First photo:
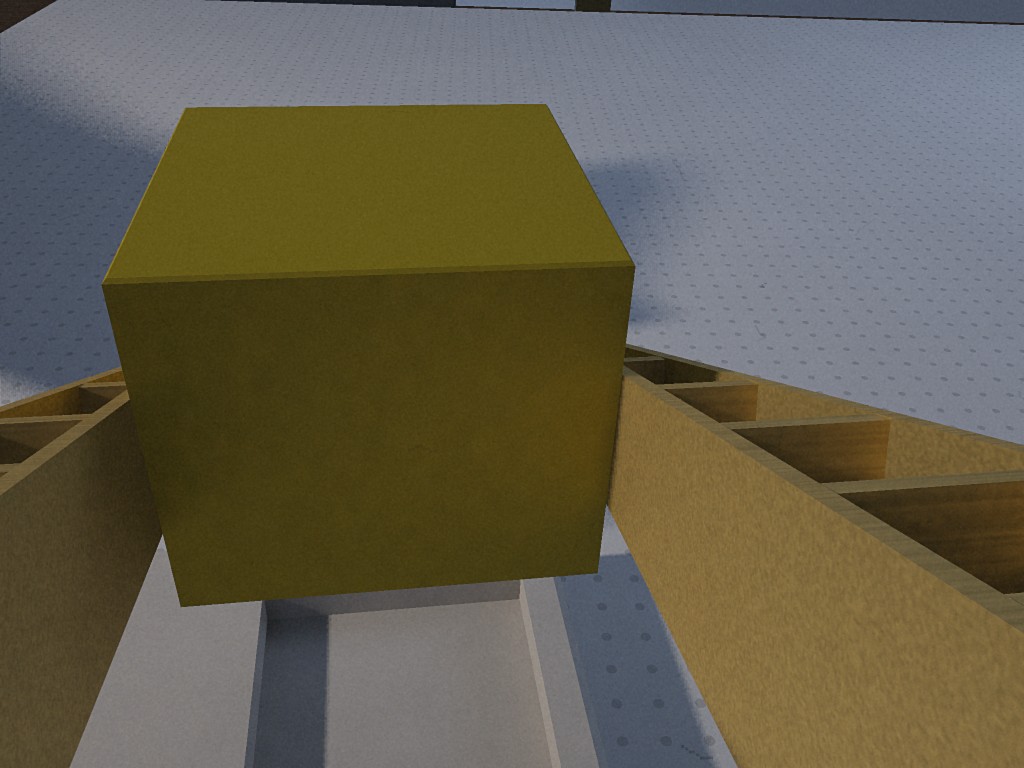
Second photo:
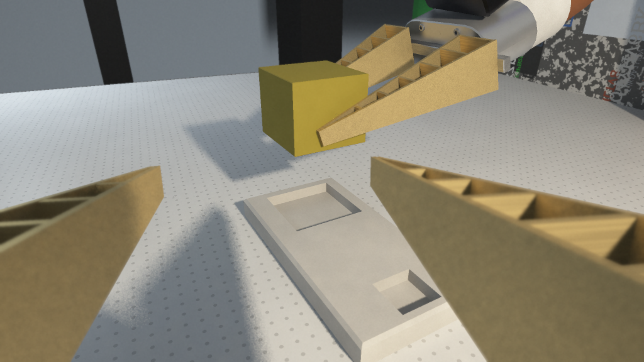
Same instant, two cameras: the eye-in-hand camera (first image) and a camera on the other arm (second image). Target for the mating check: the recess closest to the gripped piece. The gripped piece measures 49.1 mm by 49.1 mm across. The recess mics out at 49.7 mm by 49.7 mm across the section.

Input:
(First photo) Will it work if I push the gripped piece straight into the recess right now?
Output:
Yes. It's lined up and straight, so guide it straight in.
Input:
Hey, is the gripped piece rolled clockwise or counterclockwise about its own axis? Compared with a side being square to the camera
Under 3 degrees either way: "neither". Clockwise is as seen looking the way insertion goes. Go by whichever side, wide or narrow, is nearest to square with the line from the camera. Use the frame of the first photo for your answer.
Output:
neither
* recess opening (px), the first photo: (399, 688)
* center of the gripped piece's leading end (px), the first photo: (389, 461)
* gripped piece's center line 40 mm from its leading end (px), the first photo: (375, 193)
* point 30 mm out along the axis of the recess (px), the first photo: (393, 563)
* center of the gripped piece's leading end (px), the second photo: (312, 137)
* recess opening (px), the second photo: (313, 204)
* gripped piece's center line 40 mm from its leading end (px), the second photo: (311, 74)
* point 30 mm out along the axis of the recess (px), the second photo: (312, 165)
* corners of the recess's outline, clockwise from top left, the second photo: (266, 197), (326, 182), (362, 211), (296, 231)
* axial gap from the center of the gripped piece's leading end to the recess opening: 50 mm
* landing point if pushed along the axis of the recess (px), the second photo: (313, 204)
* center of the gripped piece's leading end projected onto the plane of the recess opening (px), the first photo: (400, 689)
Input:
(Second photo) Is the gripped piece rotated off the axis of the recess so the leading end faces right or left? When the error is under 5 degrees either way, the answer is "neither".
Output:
neither
